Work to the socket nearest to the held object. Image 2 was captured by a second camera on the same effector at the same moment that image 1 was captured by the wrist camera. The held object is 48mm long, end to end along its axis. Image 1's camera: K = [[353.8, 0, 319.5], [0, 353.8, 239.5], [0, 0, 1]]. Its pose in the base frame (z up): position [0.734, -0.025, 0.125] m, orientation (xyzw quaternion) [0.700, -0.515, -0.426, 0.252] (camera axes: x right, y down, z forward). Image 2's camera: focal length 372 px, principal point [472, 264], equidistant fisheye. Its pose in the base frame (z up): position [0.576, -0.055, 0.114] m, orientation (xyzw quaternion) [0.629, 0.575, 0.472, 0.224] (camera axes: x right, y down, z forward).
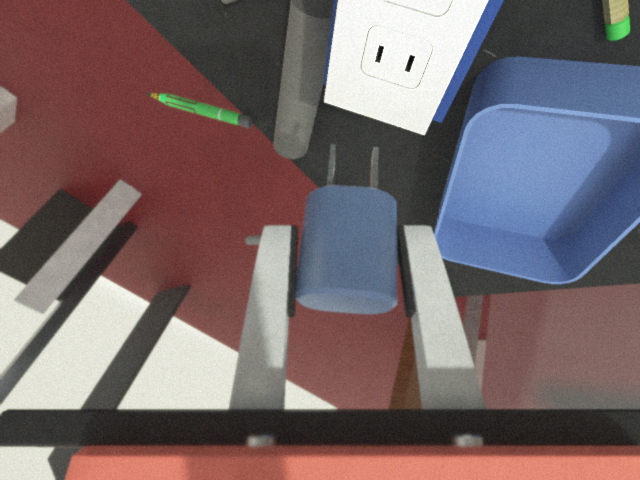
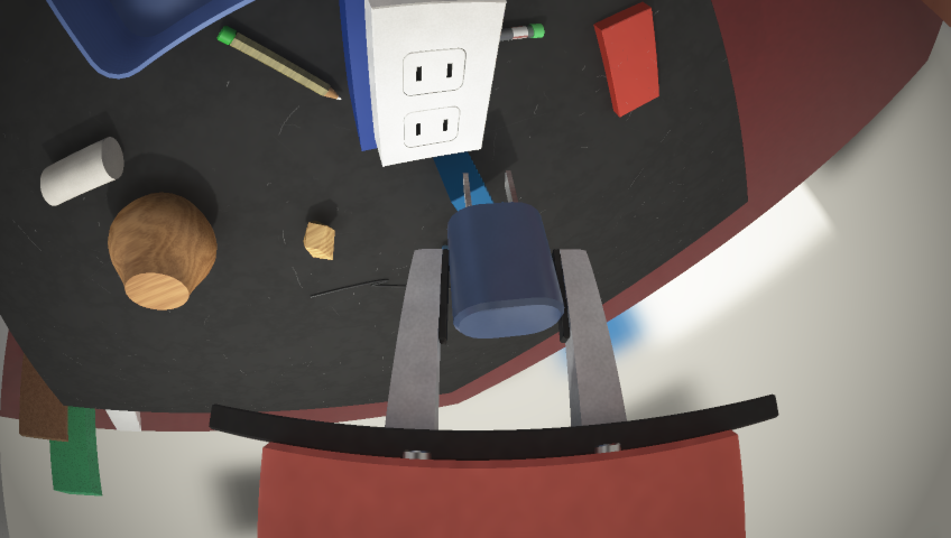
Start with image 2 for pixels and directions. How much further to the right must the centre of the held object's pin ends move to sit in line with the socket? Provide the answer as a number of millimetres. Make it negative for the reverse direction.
+1.6
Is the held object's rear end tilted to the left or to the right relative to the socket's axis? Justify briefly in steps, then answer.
Tip at [486, 178]
30 mm back along its center line: [500, 258]
If it were straight, that would be at [527, 260]
The difference has a component of 22.9 px to the left
At about 3.9 px/mm, that's 22.9 / 3.9 = 5.9 mm
Its rear end leans asin(5.9 / 30) = 11° that way, so its tip points to the right
Answer: left
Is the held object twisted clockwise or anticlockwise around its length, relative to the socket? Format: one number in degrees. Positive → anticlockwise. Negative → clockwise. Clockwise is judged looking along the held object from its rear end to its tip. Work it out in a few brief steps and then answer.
Across its tip, its midline runs from [463, 180] to [509, 177]
Matched to the socket, that would run from [463, 178] to [509, 179]
So it's rolled about 6° anticlockwise
Answer: +6
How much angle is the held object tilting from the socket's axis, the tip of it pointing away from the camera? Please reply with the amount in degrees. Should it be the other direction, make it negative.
+11
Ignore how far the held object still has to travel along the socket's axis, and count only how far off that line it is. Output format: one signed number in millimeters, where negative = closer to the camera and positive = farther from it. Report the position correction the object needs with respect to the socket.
-2.9
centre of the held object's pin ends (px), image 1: [353, 151]
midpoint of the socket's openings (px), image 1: [394, 58]
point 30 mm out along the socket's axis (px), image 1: [375, 103]
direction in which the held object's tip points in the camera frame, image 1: [0.09, -0.89, 0.44]
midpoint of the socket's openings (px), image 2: [434, 72]
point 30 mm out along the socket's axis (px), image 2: [457, 113]
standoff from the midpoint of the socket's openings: 59.5 mm
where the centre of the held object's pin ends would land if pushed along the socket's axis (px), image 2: [433, 79]
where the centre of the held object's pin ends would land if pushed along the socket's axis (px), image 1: [397, 51]
